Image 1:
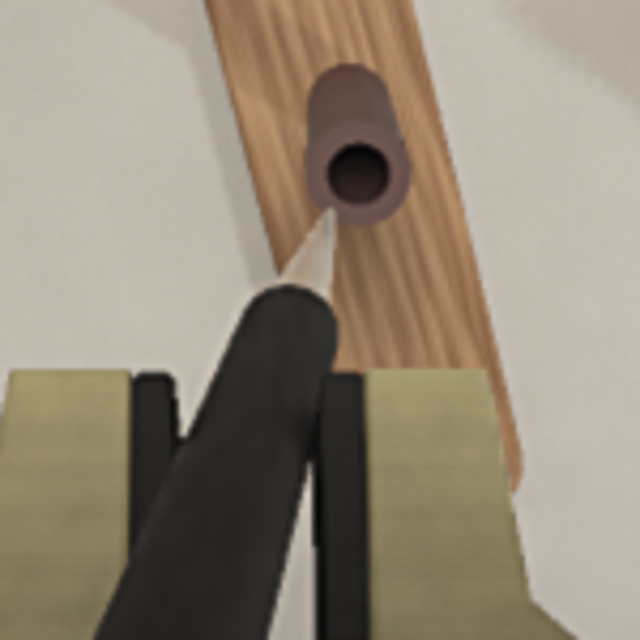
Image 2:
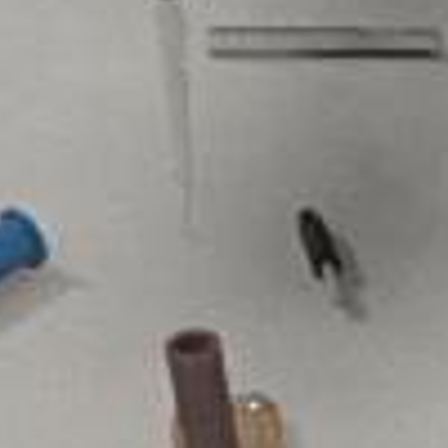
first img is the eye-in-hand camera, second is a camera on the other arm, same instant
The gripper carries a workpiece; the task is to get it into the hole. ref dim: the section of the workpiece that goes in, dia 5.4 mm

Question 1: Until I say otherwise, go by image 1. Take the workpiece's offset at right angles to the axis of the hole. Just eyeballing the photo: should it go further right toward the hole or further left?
It should go further right.
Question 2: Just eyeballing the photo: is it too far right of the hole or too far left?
It's too far left.
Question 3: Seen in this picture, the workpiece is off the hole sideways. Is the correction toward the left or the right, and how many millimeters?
Toward the right, 3.2 mm
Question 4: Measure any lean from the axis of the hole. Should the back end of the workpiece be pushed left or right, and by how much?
Right, 4°
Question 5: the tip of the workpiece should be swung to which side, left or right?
left
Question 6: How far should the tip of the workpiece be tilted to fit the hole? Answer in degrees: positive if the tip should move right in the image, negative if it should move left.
-4°
